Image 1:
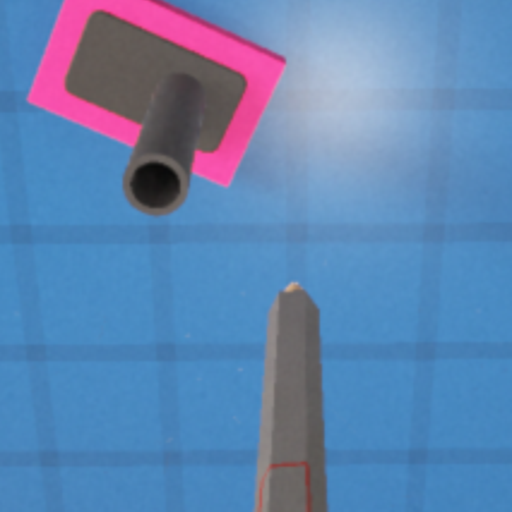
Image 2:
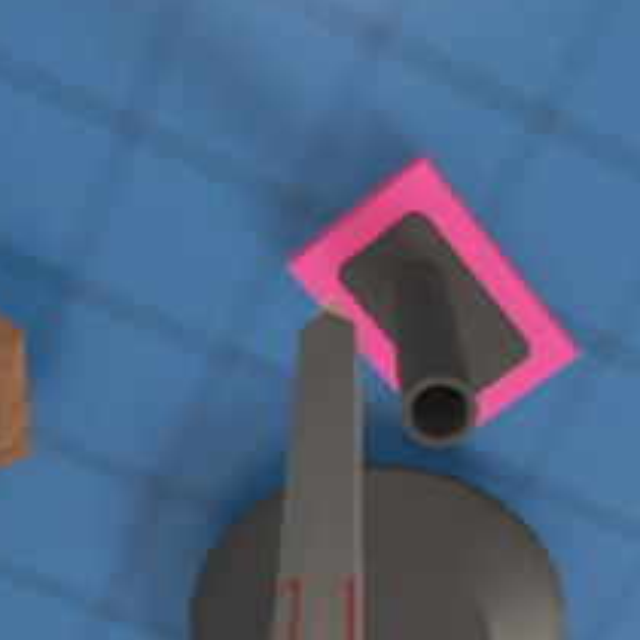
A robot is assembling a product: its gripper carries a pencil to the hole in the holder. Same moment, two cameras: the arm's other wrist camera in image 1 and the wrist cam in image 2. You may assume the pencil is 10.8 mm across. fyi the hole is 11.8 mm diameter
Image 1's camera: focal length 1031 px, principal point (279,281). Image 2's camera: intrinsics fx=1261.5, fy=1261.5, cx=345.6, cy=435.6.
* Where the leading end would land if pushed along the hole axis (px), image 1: (292,253)

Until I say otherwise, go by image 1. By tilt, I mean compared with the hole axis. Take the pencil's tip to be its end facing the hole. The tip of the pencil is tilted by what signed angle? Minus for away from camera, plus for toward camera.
-5°

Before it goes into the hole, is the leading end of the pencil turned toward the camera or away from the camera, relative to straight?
away
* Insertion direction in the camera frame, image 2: [-0.01, -0.45, 0.90]
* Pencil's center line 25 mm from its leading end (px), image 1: (293,329)
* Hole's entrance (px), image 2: (439,411)
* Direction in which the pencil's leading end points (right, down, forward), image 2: [0.01, -0.52, 0.85]

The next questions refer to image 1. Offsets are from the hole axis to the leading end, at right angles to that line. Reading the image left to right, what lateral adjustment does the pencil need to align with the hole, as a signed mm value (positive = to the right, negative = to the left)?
-34.0 mm

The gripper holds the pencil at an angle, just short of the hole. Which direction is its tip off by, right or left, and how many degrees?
Right, 2 degrees
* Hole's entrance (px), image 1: (155,185)

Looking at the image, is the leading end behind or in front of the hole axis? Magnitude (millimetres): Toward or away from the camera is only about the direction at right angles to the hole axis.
13.8 mm behind

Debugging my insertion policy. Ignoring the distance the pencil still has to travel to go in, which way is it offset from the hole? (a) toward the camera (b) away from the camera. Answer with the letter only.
b
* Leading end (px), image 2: (330,299)
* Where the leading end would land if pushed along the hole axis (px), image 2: (331,268)
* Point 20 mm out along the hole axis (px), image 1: (146,218)
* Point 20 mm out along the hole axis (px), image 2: (447,458)
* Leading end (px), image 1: (294,283)

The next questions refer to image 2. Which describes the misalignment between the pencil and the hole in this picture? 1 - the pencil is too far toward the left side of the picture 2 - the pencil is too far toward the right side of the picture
1

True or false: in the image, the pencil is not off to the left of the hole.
False

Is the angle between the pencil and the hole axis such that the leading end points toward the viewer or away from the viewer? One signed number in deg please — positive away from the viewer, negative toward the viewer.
-5

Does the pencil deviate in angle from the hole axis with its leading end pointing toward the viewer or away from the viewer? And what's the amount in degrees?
5° toward
